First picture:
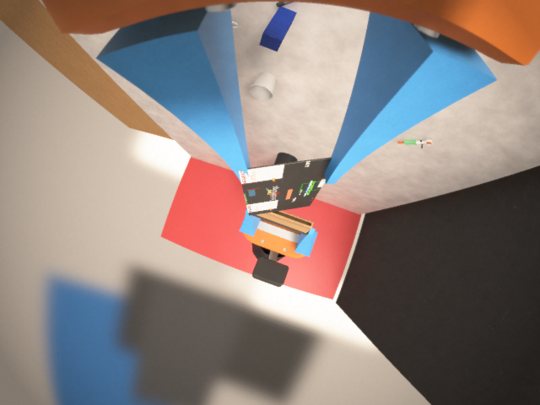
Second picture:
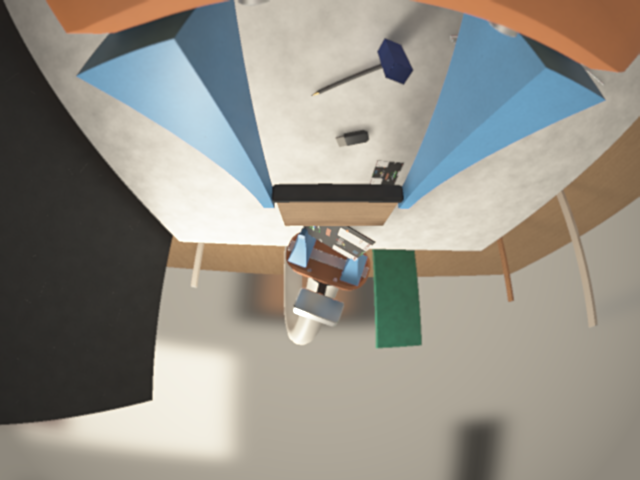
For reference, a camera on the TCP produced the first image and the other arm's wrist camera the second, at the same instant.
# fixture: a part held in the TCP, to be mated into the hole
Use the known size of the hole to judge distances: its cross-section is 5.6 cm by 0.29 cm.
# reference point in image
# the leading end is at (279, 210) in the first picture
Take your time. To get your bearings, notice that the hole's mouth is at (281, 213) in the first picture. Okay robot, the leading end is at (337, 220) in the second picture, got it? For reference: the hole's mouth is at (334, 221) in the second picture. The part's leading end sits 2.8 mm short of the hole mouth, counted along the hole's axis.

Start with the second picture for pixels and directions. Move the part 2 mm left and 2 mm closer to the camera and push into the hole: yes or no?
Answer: No. Tilt the part's tail end 5 deg closer to the camera, pivoting on its leading end. Twist it 30 deg clockwise, as seen from its tail end. Then make that move, and slide it straight in.
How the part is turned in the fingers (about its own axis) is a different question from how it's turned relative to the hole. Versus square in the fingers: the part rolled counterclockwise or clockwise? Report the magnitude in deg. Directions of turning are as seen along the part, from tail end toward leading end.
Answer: 10 deg counterclockwise
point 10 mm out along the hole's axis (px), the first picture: (281, 211)
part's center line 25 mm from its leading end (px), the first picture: (282, 201)
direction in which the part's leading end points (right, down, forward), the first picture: [-0.02, 0.33, 0.94]
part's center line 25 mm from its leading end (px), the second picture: (334, 230)
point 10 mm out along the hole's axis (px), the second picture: (333, 227)
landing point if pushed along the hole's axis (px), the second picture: (337, 218)
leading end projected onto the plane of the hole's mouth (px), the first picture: (279, 211)
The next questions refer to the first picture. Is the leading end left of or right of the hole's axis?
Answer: left
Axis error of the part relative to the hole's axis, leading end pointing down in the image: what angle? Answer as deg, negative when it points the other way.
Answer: 4
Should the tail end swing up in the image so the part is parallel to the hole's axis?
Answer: no
